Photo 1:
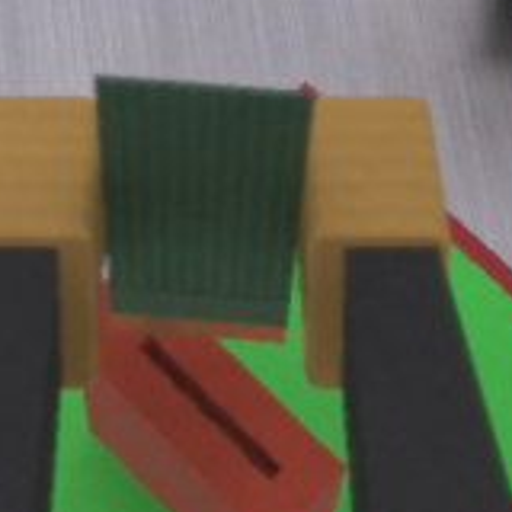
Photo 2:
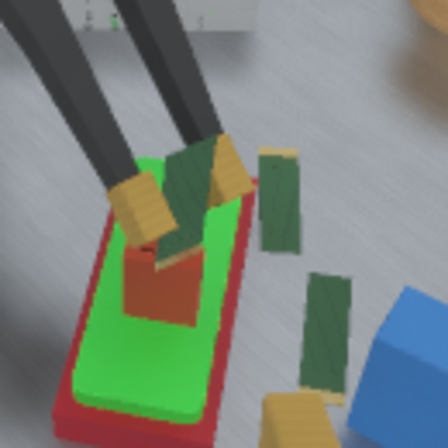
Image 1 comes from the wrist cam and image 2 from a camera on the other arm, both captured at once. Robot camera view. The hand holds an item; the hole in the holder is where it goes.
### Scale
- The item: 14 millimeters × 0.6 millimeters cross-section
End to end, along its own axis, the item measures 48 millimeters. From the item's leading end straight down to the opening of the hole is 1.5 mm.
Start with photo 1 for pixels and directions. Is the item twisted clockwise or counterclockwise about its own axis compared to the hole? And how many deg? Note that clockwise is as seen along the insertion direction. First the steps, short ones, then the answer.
Across its tip, its midline runs from (111, 325) to (285, 340)
Matched to the hole, that would run from (137, 273) to (261, 394)
So it's rolled about 40° counterclockwise
So: Counterclockwise, 40°
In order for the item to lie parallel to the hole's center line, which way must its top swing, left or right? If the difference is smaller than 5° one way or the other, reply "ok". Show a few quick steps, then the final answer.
Tip at (198, 332)
30 mm back along its center line: (202, 192)
If it were straight, that would be at (200, 215)
The difference has a component of 1.9 px right
At about 14.41 px/mm, that's 1.9 / 14.41 = 0.1 mm
Its top leans asin(0.1 / 30) = 0° that way
So: ok
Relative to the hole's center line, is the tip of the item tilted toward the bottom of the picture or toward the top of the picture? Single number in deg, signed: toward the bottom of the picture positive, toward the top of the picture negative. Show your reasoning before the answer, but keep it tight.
Tip at (198, 332)
30 mm back along its center line: (202, 192)
If it were straight, that would be at (200, 215)
The difference has a component of 23.4 px toward the top of the picture
At about 14.05 px/mm, that's 23.4 / 14.05 = 1.7 mm
Its top leans asin(1.7 / 30) = 3° that way, so its tip points toward the bottom of the picture
So: +3
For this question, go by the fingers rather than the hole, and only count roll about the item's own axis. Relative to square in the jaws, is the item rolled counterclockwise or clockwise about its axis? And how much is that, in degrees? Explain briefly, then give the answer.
Across its tip, its midline runs from (111, 325) to (285, 340)
Square in the fingers, that would run from (111, 332) to (285, 333)
So it's rolled about 5° clockwise
So: Clockwise, 5°
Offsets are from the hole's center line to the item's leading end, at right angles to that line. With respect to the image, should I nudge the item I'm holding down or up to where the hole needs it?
down
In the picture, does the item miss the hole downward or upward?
It misses upward in the picture.
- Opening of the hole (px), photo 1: (209, 406)
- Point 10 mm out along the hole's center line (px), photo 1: (210, 374)
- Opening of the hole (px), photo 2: (163, 251)
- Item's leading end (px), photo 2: (177, 260)
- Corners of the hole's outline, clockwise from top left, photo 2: (138, 245), (190, 254), (189, 258), (137, 249)
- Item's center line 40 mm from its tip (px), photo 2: (188, 167)
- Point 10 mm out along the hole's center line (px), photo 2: (164, 229)
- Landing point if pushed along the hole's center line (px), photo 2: (177, 263)
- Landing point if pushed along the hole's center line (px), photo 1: (198, 337)
